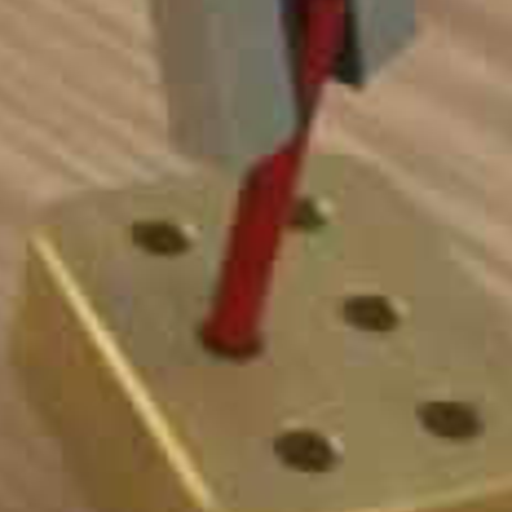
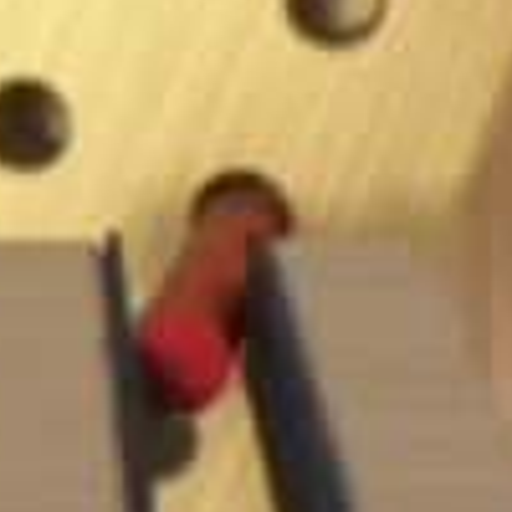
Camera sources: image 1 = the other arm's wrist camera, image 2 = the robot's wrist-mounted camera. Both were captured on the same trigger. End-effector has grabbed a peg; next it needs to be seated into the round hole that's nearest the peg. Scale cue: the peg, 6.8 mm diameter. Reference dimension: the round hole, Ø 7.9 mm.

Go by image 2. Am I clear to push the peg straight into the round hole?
Yes. It's lined up and straight, so push it straight in.
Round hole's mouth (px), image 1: (231, 336)
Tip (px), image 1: (229, 334)
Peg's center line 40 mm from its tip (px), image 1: (297, 74)
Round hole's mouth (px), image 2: (240, 221)
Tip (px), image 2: (240, 225)
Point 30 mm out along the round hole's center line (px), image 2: (209, 287)
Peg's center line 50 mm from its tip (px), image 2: (180, 354)
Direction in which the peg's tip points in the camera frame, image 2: [0.20, -0.03, 0.98]
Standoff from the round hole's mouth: 0.2 mm
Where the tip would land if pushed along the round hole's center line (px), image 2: (240, 224)
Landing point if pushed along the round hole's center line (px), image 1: (229, 335)
